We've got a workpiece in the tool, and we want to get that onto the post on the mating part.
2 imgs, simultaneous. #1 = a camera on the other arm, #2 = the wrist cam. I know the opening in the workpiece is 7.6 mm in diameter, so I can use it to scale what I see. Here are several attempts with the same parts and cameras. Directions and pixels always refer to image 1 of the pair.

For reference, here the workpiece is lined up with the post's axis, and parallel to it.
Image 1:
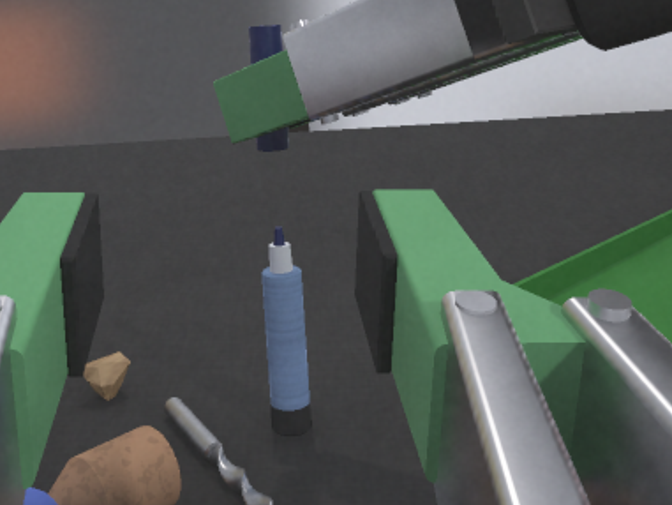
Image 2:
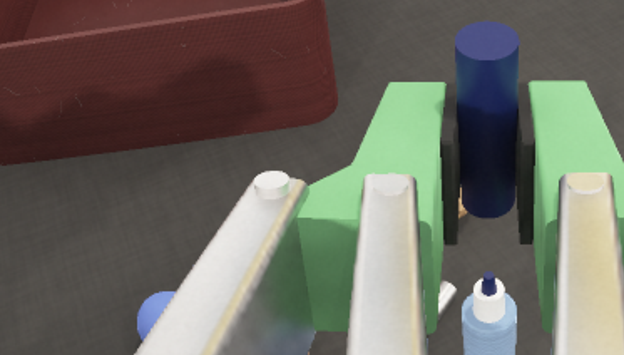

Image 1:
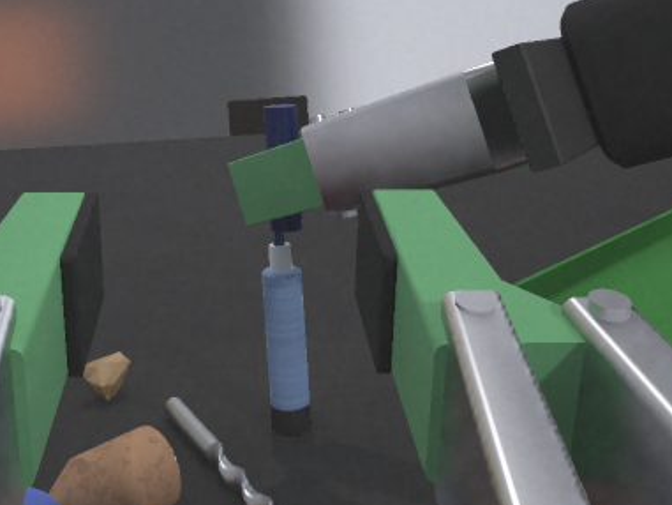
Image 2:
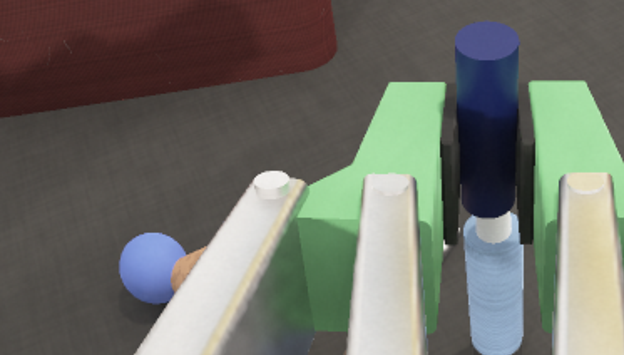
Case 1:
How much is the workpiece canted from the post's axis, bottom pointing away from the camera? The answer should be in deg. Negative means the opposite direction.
-0.8
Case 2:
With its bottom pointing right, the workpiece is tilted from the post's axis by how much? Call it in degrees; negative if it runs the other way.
-0.6
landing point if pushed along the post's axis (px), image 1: [286, 229]
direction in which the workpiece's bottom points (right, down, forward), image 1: [0.06, 0.99, 0.08]

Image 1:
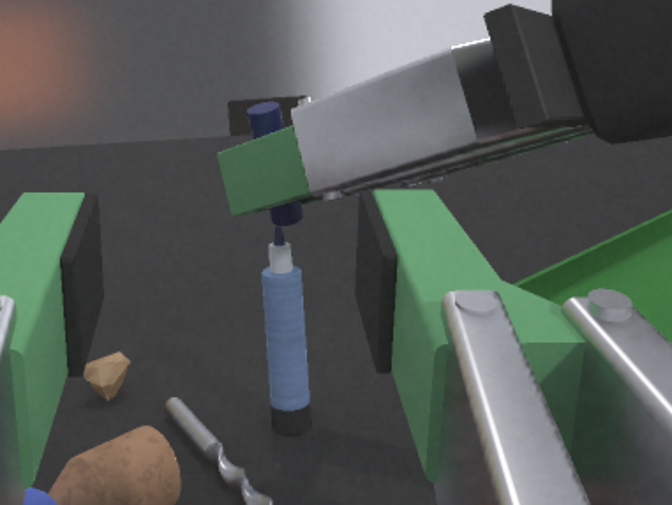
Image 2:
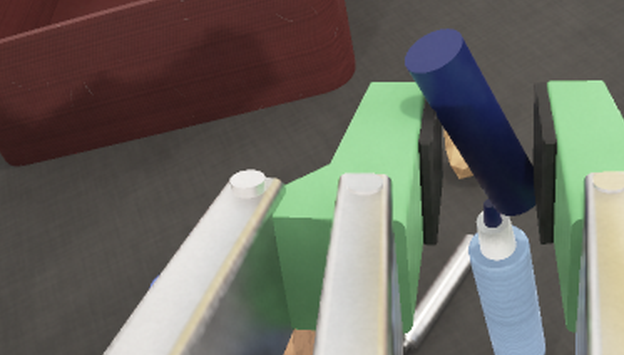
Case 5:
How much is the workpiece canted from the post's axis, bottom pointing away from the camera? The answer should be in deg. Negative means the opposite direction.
12.4
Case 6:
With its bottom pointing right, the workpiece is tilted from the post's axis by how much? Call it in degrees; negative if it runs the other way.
8.1
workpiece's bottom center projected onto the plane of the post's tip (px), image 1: [288, 223]
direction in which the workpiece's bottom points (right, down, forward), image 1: [0.21, 0.93, 0.30]

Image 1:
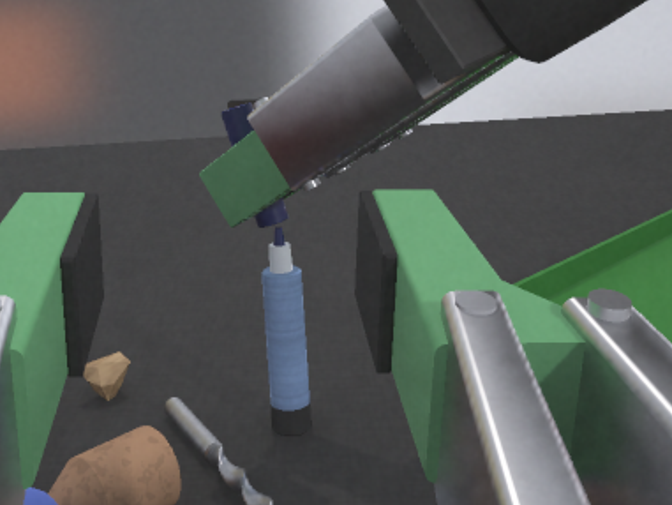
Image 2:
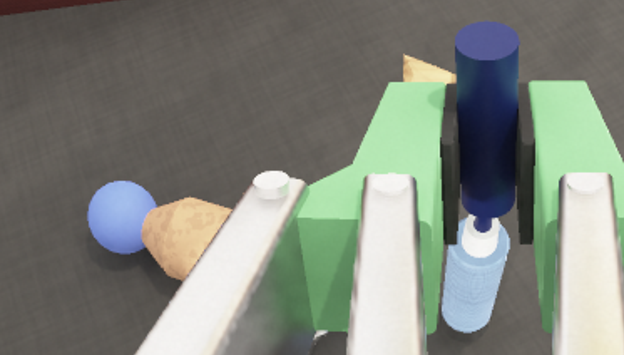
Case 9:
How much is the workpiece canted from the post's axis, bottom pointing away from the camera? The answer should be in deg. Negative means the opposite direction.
-3.9
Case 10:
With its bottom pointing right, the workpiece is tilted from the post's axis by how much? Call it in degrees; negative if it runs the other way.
14.3
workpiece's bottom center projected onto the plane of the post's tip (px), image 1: [273, 226]
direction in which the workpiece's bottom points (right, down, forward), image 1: [0.31, 0.95, 0.02]

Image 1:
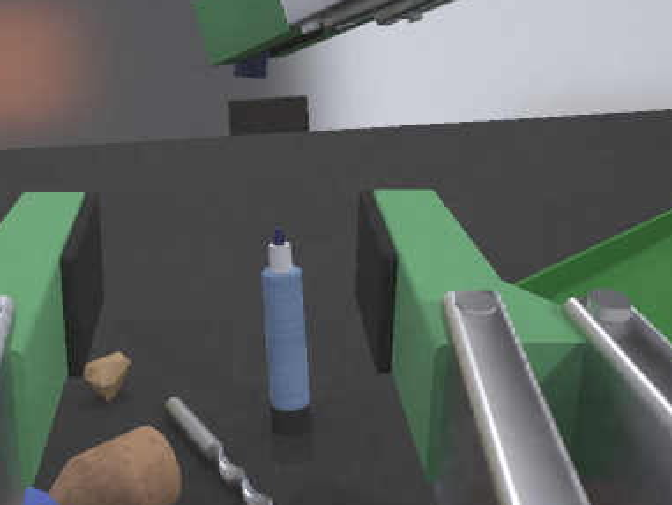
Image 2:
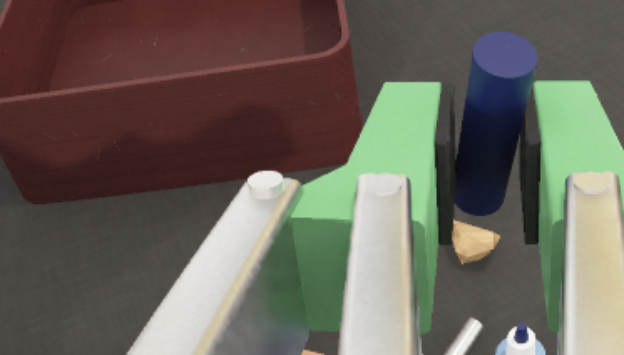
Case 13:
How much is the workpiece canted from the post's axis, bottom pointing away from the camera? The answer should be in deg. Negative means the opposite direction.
-2.5
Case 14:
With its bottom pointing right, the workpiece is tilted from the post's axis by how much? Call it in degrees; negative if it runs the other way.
-9.1
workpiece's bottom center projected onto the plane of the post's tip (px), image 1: [260, 235]
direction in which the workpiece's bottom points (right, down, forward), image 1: [-0.09, 0.99, 0.05]
